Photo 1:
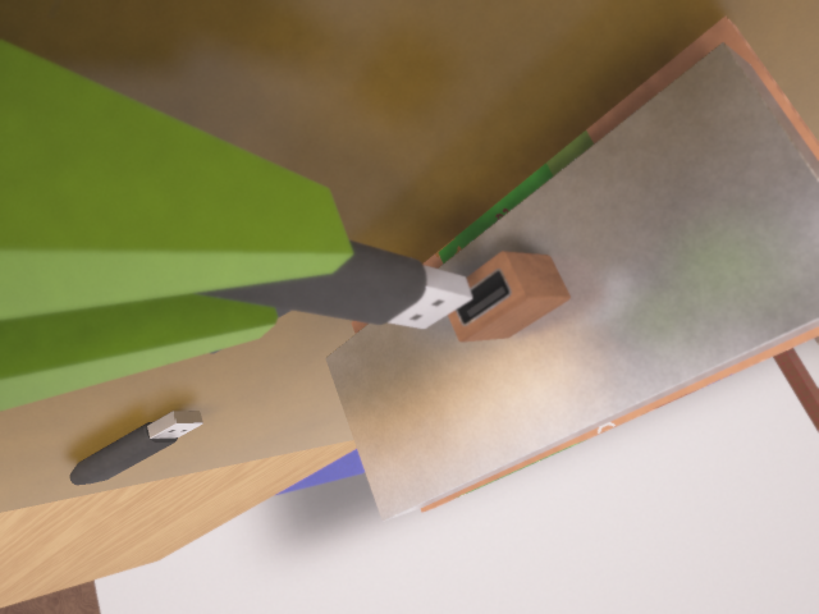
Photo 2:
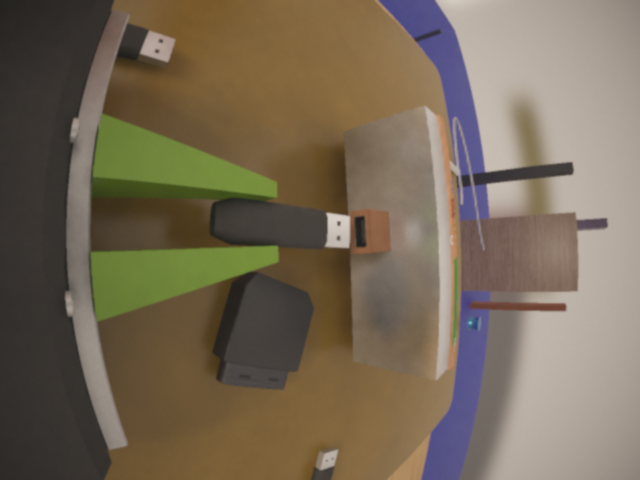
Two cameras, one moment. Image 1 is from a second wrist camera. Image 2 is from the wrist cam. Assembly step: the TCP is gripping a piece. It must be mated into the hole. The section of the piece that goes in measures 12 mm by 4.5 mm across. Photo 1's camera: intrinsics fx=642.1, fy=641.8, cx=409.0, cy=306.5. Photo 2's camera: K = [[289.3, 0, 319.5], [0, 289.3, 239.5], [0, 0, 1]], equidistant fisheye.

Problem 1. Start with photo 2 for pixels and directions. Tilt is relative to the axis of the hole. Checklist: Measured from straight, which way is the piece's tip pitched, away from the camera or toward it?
The tip is pitched 8° toward the camera.
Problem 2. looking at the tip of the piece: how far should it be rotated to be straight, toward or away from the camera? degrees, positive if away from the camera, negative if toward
+8°
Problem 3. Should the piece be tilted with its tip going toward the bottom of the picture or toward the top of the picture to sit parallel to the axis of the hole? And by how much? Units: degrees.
Up, 4°
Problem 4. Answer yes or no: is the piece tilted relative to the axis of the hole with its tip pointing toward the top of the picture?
No
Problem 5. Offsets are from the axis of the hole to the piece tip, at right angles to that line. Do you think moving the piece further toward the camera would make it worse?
Yes
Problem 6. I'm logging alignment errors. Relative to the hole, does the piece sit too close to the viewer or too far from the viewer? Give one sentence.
It sits too close to the viewer.
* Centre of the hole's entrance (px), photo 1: [481, 298]
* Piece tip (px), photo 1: [444, 303]
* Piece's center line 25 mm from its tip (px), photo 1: [337, 279]
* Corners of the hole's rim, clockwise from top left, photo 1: [454, 302], [499, 269], [510, 293], [463, 325]
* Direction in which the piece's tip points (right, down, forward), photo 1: [0.68, 0.14, 0.72]
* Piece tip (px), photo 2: [345, 232]
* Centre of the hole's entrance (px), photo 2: [360, 231]
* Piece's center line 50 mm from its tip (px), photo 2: [217, 219]
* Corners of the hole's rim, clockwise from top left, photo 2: [354, 217], [364, 215], [366, 246], [356, 247]
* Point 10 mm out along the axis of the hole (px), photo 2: [345, 231]
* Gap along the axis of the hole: 10.7 mm
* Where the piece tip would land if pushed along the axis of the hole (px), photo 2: [362, 232]
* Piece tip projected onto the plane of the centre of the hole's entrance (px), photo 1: [481, 302]
